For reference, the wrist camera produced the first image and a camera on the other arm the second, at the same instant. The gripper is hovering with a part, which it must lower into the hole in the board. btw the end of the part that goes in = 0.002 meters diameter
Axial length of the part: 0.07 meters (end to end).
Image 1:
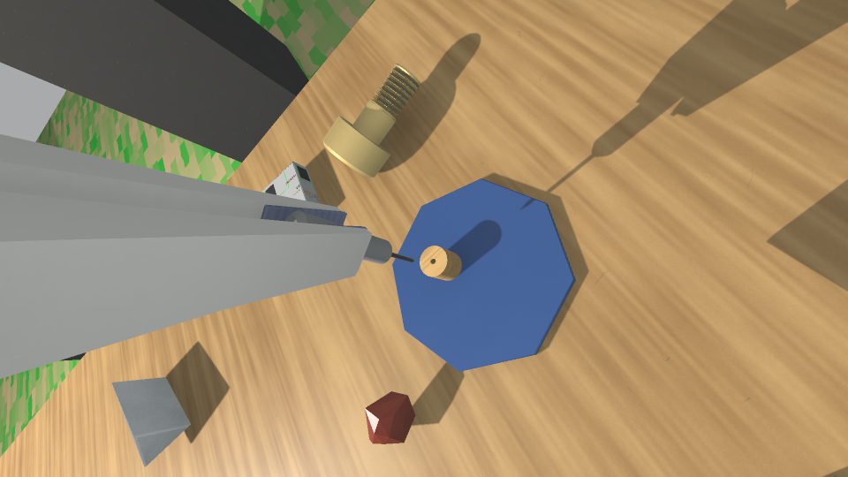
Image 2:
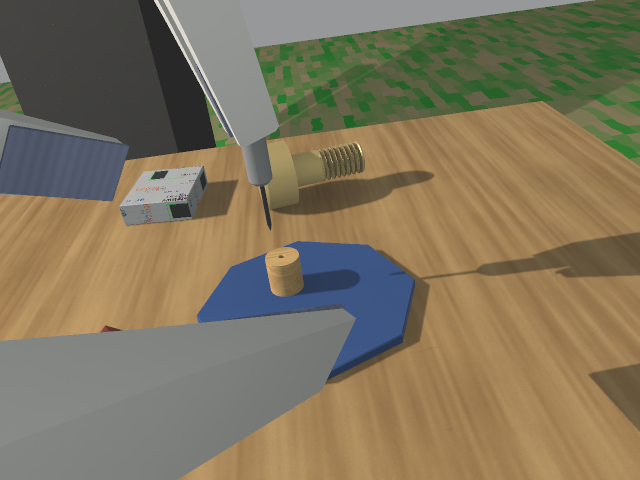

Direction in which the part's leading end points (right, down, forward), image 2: [0.12, 0.85, 0.52]
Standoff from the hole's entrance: 14.4 mm
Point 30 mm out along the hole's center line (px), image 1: (398, 249)
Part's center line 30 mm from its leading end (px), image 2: (258, 166)
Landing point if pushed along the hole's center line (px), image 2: (275, 258)
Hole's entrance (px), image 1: (433, 261)
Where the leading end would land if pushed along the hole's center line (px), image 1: (430, 265)
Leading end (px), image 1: (414, 261)
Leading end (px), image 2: (270, 230)
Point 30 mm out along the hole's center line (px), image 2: (271, 196)
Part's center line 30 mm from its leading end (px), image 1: (373, 249)
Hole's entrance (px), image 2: (281, 256)

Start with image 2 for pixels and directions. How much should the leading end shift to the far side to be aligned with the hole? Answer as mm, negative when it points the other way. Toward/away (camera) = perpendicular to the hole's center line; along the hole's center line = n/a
0.7

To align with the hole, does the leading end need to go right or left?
Right

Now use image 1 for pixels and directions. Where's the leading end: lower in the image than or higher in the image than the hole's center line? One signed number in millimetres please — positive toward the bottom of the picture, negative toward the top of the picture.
2.7

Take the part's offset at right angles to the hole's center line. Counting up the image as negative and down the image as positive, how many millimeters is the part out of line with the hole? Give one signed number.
+2.7 mm

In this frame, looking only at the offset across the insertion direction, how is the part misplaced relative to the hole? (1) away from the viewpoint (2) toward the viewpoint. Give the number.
1
